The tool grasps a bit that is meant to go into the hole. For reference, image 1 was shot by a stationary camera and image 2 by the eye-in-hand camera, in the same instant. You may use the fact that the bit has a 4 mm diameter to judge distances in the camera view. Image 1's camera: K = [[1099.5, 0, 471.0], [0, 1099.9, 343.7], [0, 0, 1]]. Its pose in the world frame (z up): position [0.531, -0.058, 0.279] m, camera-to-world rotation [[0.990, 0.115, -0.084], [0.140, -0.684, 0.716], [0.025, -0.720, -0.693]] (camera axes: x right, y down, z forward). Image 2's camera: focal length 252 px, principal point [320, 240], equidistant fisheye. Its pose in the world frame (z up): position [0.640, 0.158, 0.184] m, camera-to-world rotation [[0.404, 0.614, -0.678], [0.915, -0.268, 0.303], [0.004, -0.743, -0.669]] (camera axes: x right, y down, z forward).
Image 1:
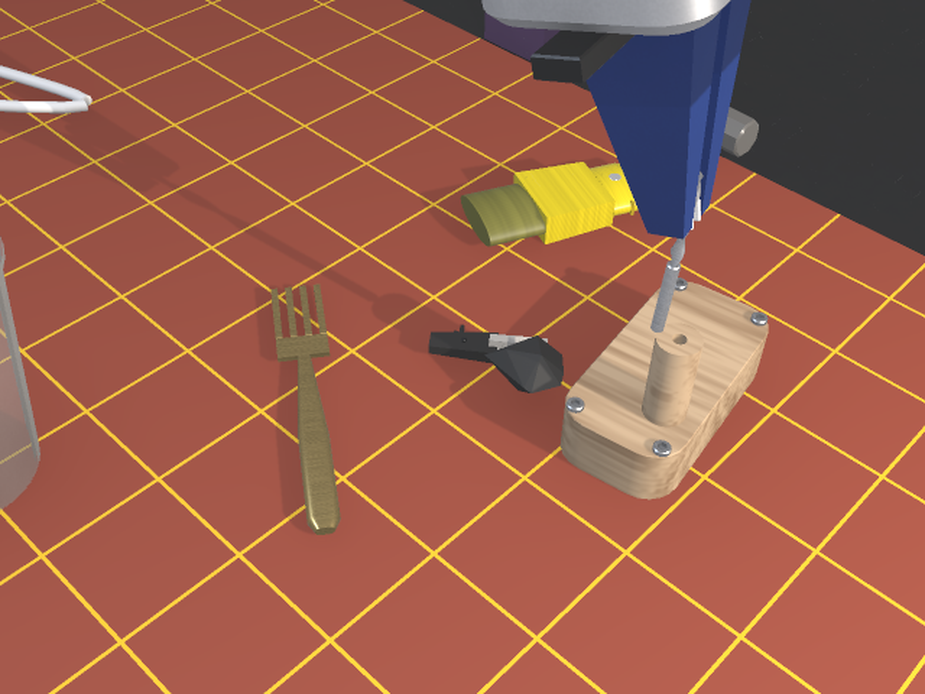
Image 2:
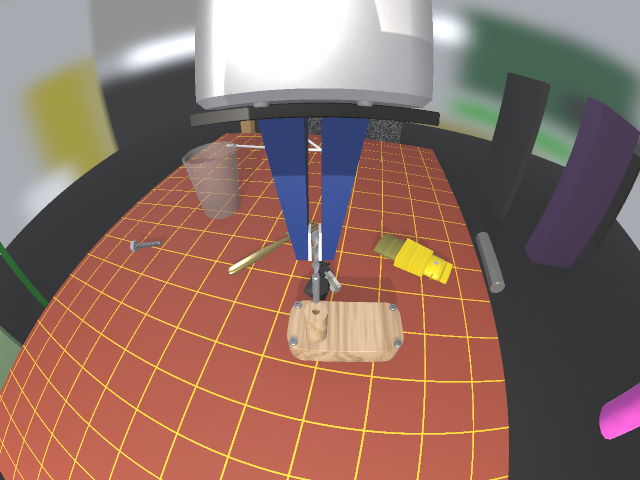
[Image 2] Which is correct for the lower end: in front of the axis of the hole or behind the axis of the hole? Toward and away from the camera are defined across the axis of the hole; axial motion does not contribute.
Behind
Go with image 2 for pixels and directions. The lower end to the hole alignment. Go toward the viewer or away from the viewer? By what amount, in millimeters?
Toward, 7.6 mm
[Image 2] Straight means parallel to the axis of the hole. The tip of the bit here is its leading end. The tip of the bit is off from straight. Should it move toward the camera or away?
toward
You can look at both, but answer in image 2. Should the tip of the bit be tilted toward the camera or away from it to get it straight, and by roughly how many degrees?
Toward the camera, 3°
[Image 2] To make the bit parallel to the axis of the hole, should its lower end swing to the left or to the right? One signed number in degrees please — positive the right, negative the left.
0
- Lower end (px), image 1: [656, 329]
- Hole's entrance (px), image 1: [679, 339]
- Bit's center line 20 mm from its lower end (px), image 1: [669, 280]
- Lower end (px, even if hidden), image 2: [316, 301]
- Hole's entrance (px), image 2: [316, 311]
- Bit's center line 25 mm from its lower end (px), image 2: [315, 277]
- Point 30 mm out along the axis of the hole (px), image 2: [315, 280]
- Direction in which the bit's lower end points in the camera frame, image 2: [0.00, 0.71, 0.71]
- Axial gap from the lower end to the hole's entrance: 0.2 mm
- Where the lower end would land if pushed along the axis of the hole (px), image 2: [316, 301]
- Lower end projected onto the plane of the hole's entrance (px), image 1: [656, 329]
